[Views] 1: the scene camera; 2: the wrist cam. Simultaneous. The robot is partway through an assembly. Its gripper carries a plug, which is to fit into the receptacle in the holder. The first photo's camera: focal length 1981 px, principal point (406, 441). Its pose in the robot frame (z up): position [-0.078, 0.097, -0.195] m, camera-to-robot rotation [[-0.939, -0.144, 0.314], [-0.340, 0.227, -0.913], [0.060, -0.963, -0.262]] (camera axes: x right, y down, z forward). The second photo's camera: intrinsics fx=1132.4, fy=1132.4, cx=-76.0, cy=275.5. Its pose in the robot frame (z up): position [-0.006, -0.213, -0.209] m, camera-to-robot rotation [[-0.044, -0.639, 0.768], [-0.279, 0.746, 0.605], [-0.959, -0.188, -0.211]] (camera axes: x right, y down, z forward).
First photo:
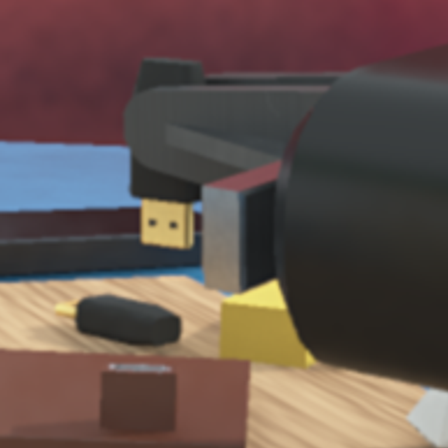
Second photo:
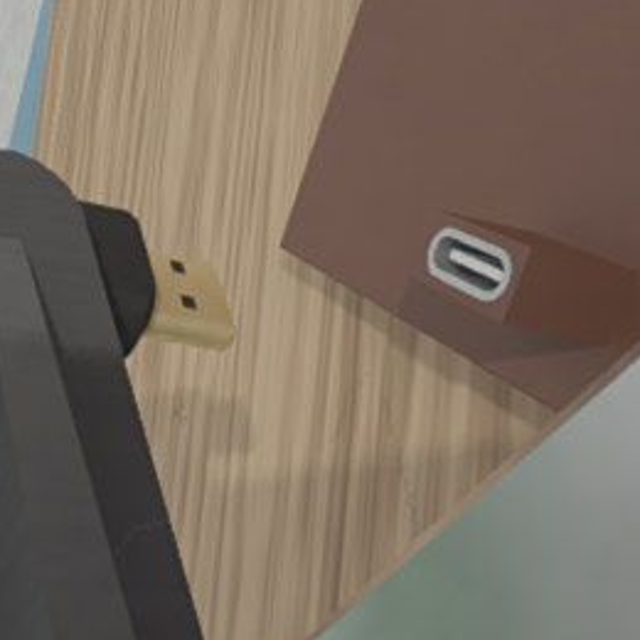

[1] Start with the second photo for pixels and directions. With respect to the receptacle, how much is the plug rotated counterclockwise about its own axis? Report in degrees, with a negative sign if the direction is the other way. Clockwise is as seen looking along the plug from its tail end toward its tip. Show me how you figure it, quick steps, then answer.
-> Across its tip, its midline runs from (210, 318) to (226, 293)
Matched to the receptacle, that would run from (212, 322) to (223, 289)
So it's rolled about 25° clockwise
So: -25
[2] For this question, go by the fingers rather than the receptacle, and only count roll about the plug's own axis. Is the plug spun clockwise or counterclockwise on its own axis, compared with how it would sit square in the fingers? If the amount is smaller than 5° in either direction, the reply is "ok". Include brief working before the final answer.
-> Across its tip, its midline runs from (210, 318) to (226, 293)
Square in the fingers, that would run from (209, 316) to (226, 295)
So it's rolled about 9° counterclockwise
So: counterclockwise
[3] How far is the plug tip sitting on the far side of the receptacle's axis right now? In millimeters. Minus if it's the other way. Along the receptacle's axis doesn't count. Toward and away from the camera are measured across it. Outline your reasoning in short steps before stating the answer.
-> The second photo: tip at (218, 305), receptacle at (467, 263)
The first photo: tip at (166, 244), receptacle at (140, 368)
Let g be the gap along the axis, d the offset away from the second photo's camera, and s the offset downward in the second photo
s ≈ 6.8 mm
In the second photo it looks 14.7 mm out along the axis: 0.8 g + 0.6 d - 0.03 s = 14.7
In the first photo it looks 3.4 mm across the axis (right is positive): -0.99 d + 0.12 s = 3.4
Solving: g = 20.6 mm, d = -2.6 mm
So: -2.6
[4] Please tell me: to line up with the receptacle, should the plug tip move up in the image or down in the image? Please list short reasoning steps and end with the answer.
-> Tip at (218, 305), receptacle at (467, 263)
Gap along the axis ≈ 20.7 mm
Pushed straight in, it lands at (468, 356)
Its miss has a component of 90.8 px down in the image
Scale that way ≈ 13.28 px/mm
Offset = 90.8 / 13.28 = 6.8 mm
So: up
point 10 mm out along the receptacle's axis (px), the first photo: (141, 305)
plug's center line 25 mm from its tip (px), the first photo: (171, 76)
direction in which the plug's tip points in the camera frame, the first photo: [-0.06, 0.96, 0.26]
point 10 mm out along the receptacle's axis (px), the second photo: (352, 237)
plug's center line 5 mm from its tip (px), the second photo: (153, 292)
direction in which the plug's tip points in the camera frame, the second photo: [0.96, 0.19, 0.21]
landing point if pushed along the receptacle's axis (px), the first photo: (162, 378)
